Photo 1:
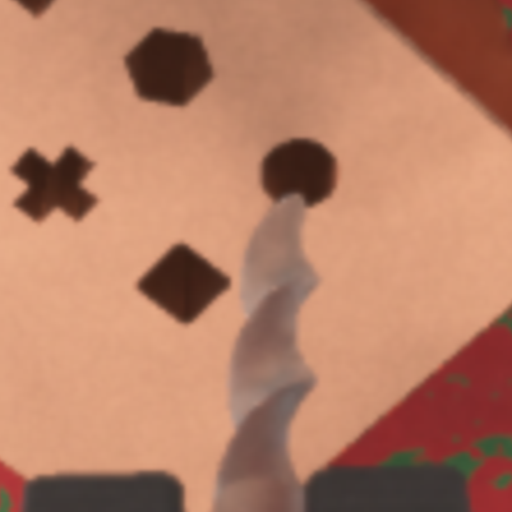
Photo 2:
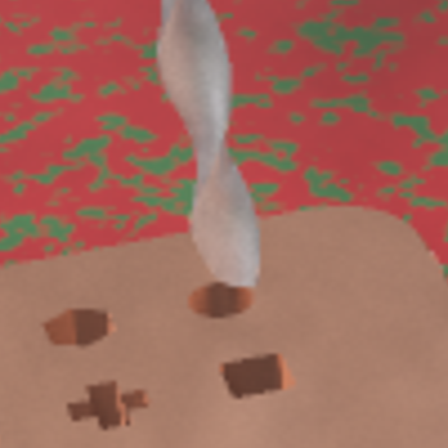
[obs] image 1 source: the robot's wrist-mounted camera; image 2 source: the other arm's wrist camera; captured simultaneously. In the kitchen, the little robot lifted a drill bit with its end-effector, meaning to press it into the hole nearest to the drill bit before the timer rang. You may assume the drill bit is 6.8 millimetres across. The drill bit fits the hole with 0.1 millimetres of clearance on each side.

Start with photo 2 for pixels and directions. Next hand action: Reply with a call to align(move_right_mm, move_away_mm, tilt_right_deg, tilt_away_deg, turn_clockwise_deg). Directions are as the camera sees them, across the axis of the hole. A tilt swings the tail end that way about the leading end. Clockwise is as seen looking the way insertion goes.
align(-1.6, 2.8, 5, 0, 0)
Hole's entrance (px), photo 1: (299,174)
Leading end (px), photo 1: (285,226)
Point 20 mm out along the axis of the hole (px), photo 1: (307,289)
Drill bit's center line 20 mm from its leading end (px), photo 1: (276,334)
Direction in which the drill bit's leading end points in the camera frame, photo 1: [0.04, -0.58, 0.82]
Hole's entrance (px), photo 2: (220,299)
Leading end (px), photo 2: (233,275)
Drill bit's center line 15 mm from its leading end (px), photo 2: (207,138)
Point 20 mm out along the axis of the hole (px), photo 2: (203,117)
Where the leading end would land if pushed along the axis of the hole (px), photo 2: (237,312)
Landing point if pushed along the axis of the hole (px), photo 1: (283,203)
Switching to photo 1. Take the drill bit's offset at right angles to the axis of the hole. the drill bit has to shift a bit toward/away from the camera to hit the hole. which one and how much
toward, 2.9 mm
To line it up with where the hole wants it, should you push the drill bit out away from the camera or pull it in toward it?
Pull in
